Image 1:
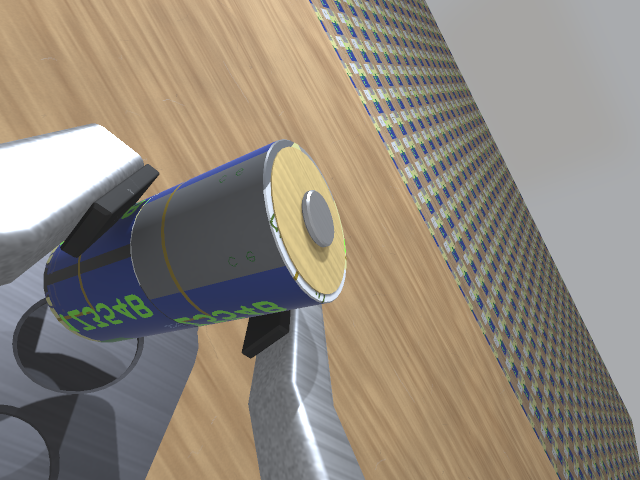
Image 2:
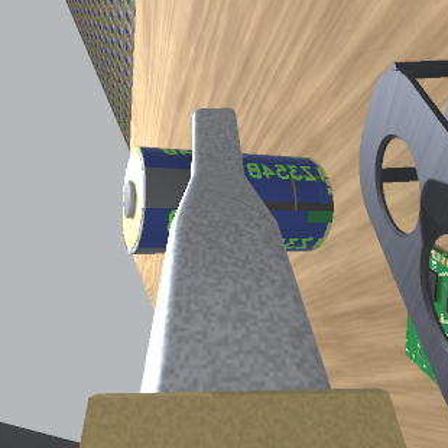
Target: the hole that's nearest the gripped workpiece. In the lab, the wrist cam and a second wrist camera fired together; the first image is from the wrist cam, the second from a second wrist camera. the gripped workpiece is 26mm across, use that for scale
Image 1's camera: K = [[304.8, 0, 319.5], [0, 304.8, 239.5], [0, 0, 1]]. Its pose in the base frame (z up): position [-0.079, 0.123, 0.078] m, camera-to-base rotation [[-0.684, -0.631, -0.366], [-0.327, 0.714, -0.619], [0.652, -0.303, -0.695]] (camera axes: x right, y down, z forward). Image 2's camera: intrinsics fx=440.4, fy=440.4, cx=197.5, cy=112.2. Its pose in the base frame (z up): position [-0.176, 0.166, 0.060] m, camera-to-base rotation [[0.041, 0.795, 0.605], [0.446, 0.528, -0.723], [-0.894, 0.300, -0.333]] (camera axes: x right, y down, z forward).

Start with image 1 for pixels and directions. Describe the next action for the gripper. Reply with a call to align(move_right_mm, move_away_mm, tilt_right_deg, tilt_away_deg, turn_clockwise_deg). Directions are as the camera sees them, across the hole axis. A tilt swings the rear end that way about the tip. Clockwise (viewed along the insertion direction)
align(4.1, 1.9, -18, 11, 0)
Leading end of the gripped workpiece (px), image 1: (115, 281)
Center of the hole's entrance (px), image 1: (87, 336)
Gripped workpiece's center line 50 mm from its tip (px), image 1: (315, 219)
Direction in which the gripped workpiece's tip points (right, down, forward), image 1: [-0.89, 0.24, 0.39]
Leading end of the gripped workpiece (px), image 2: (306, 203)
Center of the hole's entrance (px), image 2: (394, 184)
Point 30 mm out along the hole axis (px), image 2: (287, 189)
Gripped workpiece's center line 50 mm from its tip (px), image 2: (131, 199)
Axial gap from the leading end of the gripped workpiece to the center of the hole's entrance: 25 mm
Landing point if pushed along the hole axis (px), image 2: (393, 199)
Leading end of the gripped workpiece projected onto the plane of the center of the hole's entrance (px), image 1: (66, 333)
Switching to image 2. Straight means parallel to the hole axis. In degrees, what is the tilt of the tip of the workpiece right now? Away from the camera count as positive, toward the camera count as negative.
+21°
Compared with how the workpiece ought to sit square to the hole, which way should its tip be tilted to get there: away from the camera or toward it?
Toward it
